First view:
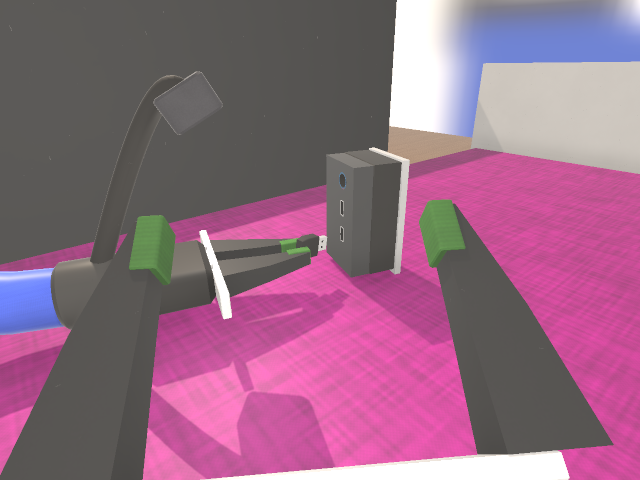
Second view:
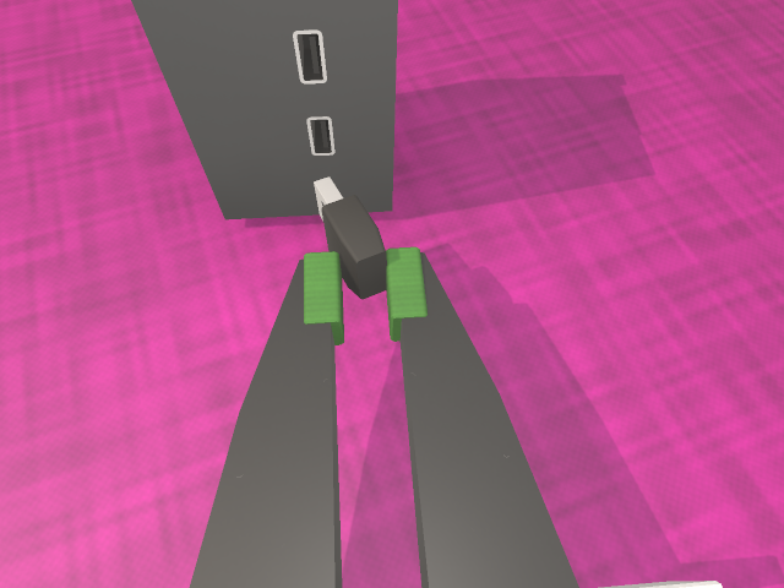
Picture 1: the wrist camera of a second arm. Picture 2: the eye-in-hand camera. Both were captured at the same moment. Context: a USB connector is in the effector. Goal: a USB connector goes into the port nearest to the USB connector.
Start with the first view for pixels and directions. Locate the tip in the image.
(324, 242)
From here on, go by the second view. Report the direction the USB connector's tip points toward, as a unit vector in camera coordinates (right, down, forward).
[-0.44, -0.71, 0.55]
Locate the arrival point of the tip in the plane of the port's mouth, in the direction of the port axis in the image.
(323, 150)
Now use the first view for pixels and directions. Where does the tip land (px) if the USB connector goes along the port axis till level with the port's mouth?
(341, 239)
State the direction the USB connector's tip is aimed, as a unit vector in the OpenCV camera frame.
[0.71, -0.16, 0.68]
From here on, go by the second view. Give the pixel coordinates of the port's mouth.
(321, 136)
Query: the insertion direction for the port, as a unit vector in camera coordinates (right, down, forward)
[-0.08, -0.87, 0.48]
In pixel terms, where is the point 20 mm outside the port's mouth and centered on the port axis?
(322, 194)
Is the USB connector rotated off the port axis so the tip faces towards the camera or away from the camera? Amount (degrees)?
Away, 11°
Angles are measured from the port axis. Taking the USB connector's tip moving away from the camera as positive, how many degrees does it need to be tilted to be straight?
-11°
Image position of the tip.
(324, 196)
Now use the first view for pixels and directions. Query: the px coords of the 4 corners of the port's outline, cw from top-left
(340, 226), (343, 228), (342, 241), (340, 239)
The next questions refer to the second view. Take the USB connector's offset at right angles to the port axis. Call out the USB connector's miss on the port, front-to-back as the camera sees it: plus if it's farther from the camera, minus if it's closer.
+4.9 mm
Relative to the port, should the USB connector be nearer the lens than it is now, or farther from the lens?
Nearer
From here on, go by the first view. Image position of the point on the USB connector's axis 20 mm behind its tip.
(308, 246)
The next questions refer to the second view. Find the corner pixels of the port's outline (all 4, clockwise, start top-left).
(309, 119), (328, 119), (331, 152), (315, 153)
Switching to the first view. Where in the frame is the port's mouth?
(341, 234)
